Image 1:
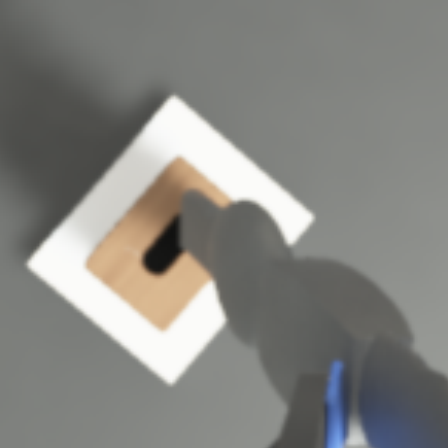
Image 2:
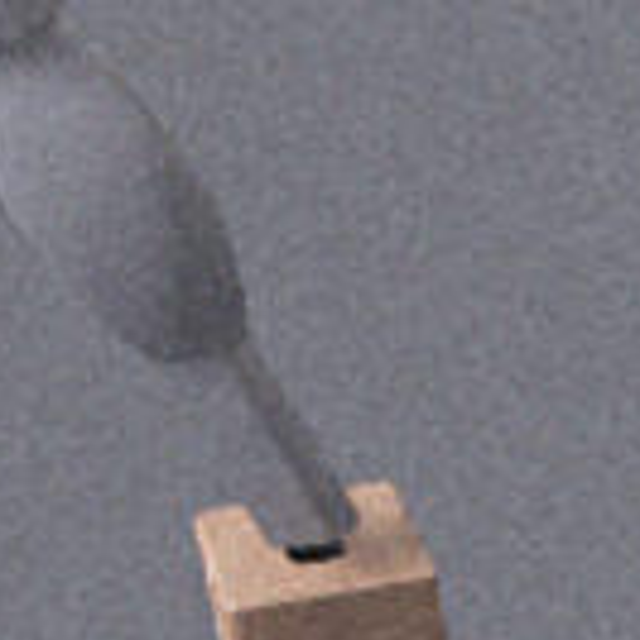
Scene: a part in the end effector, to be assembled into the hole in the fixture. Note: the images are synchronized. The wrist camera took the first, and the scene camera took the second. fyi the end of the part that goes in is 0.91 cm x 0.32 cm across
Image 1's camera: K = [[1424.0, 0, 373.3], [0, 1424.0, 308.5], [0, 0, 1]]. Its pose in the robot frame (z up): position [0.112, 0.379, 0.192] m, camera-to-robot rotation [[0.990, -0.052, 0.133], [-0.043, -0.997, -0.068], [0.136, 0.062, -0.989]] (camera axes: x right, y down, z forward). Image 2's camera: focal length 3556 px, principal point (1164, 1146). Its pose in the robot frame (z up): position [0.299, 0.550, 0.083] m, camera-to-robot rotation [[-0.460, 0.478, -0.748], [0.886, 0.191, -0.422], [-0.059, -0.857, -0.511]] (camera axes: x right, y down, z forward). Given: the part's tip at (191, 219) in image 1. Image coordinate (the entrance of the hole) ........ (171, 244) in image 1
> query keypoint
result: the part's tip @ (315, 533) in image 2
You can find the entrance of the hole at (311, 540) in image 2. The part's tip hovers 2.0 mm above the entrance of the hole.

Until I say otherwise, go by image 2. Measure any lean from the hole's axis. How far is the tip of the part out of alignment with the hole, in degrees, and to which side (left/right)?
20 degrees, right

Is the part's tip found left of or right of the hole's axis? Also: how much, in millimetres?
0.4 mm right

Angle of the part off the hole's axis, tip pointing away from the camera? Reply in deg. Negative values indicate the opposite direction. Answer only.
0

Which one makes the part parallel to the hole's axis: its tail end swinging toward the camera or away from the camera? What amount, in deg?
0°

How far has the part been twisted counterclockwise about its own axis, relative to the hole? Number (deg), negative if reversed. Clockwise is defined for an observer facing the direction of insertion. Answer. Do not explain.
41

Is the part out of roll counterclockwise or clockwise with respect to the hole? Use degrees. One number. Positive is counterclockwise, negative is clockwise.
41

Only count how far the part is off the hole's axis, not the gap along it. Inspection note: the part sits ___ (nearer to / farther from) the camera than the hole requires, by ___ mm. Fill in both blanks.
Nearer to, 4.4 mm

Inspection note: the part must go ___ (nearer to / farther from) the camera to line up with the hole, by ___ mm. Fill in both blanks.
Farther from, 4.4 mm

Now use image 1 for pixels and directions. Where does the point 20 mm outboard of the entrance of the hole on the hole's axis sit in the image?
(170, 246)

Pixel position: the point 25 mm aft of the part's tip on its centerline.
(244, 267)

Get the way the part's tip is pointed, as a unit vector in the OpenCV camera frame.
[-0.37, -0.29, 0.88]

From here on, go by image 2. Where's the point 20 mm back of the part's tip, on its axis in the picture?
(166, 294)

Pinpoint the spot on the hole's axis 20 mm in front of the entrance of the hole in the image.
(260, 275)

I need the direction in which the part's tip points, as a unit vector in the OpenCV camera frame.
[0.38, 0.74, 0.55]

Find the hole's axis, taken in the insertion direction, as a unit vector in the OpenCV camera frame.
[0.06, 0.86, 0.51]

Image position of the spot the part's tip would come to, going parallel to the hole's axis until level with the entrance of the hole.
(320, 560)

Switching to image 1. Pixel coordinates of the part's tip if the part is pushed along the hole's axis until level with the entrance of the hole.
(191, 219)

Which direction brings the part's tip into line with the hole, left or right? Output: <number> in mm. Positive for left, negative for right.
2.8

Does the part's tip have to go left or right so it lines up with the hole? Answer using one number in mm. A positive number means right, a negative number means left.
-2.8

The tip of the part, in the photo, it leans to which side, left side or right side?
left

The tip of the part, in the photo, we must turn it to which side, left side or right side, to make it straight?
right

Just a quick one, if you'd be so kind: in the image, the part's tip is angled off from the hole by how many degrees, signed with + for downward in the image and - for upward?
-14°
